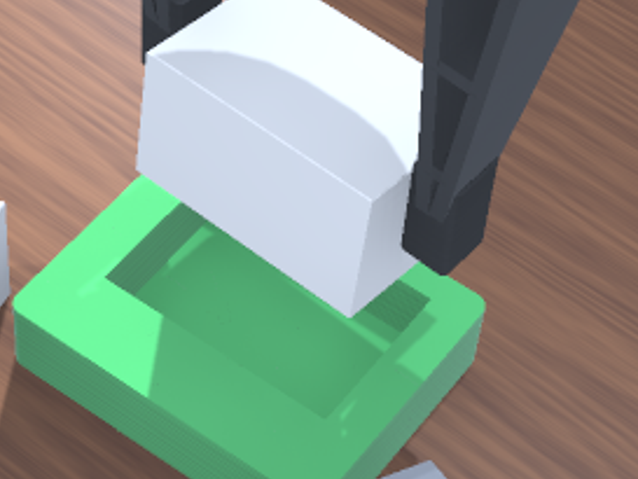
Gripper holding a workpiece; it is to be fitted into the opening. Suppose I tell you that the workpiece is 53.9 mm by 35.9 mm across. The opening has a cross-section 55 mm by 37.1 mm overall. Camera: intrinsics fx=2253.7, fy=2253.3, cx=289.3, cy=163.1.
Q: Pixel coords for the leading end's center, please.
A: (300, 197)

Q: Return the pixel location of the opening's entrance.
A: (267, 288)

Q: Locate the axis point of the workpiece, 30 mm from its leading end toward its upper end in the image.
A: (319, 82)

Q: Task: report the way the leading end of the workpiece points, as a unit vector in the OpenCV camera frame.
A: [-0.11, 0.72, 0.69]

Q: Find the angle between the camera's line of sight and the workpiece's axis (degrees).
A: 46°

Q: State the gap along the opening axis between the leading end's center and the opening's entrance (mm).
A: 26 mm

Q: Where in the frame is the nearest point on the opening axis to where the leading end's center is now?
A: (275, 207)

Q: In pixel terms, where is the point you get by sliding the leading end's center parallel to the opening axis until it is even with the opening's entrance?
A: (292, 278)

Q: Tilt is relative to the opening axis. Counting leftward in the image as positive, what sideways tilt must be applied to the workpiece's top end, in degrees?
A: 2°

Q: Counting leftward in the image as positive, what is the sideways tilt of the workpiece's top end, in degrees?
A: -2°

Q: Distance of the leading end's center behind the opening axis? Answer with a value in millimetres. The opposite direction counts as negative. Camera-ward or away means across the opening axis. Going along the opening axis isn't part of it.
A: +3

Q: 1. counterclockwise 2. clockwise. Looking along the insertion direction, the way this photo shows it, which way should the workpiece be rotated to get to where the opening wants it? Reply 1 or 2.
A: 1

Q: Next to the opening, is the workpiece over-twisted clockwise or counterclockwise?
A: clockwise

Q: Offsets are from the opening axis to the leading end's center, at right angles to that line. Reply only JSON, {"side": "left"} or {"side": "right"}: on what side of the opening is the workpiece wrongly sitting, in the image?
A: {"side": "right"}

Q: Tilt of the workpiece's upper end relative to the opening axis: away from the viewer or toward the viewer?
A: away

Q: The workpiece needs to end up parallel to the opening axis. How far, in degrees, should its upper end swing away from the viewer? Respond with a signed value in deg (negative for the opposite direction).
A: -7

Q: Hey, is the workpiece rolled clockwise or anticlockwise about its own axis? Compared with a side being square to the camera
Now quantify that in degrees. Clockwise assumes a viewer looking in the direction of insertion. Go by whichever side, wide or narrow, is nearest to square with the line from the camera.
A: clockwise, 34°

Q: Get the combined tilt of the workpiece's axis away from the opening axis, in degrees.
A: 7°
